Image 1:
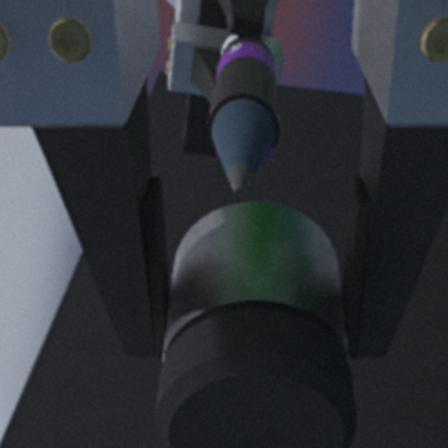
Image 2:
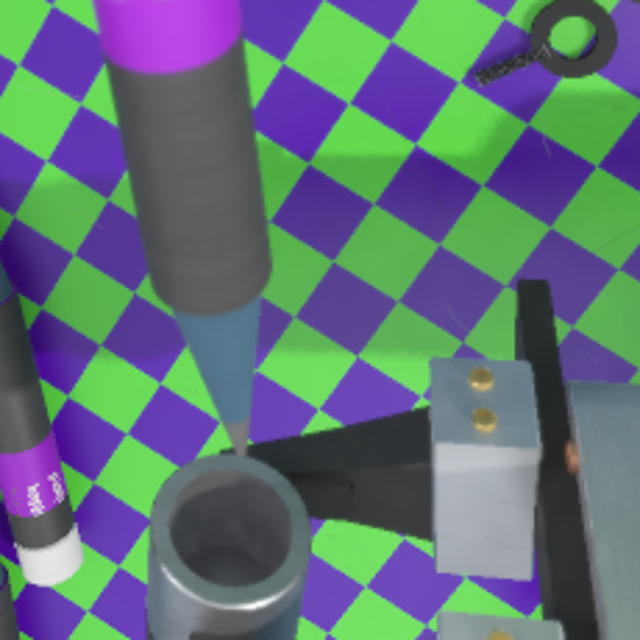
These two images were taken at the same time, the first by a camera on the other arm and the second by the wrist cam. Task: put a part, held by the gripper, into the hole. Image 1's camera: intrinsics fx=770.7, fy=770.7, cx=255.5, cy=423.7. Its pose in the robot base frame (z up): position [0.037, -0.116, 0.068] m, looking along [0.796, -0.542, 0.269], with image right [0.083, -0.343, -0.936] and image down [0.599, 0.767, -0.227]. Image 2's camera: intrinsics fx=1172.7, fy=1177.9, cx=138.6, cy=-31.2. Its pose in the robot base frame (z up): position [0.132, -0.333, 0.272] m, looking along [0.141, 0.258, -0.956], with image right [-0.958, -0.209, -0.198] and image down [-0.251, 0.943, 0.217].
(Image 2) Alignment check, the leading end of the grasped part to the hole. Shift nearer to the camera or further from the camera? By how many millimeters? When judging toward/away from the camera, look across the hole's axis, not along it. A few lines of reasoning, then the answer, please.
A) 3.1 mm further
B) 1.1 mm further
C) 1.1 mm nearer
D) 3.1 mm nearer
Image 2: leading end at (241, 451), hole at (230, 525)
Image 1: leading end at (239, 192), hole at (255, 273)
Let g be the gap along the axis, d the offset away from image 2's camera, and s the offset to the right in image 2
s ≈ 0.5 mm
In image 2 it looks 10.1 mm out along the axis: 0.52 g + 0.86 d = 10.1
In image 1 it looks -3.1 mm across the axis (right is positive): 1.0 d + 0.02 s = -3.1
Solving: g = 24.6 mm, d = -3.1 mm
Answer: A
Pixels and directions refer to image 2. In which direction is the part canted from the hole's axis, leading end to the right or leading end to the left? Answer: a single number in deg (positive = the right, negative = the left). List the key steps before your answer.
Leading end at (241, 451)
50 mm back along its center line: (199, 201)
If it were straight, that would be at (265, 208)
The difference has a component of 66.8 px to the left
At about 8.05 px/mm, that's 66.8 / 8.05 = 8.3 mm
Its back end leans asin(8.3 / 50) = 10° that way, so its leading end points to the right
Answer: 10
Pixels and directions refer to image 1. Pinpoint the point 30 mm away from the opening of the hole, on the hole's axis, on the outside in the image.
(255, 180)
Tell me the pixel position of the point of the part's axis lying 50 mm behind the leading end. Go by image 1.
(244, 117)
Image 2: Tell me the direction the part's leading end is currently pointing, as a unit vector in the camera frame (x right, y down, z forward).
[0.15, 0.84, 0.52]
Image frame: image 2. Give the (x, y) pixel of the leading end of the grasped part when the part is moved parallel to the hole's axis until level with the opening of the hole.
(231, 544)
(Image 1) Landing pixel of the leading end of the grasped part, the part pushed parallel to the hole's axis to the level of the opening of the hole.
(237, 270)
